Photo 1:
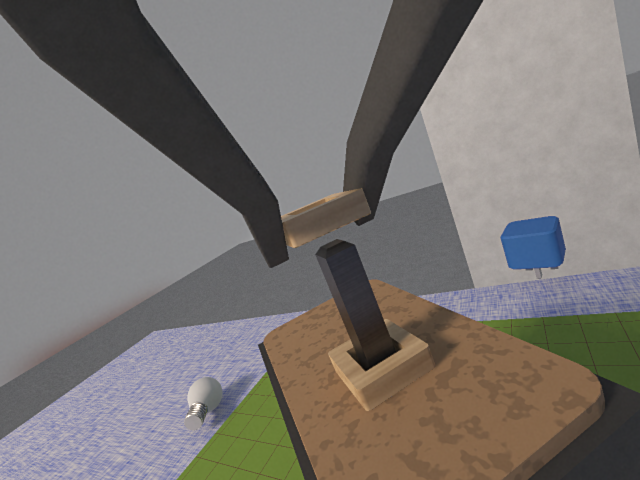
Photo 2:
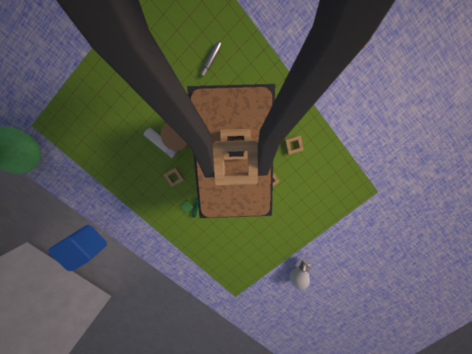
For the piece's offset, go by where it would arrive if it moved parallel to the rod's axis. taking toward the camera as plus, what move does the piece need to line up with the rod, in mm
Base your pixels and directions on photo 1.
+6.0 mm
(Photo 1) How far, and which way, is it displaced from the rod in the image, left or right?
1.3 mm left
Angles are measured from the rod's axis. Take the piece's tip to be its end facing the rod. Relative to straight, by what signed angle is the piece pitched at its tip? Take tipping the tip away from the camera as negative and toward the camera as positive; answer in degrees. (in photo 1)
+2°
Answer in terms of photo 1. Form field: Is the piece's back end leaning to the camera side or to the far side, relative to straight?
The back end leans 2° to the far side.
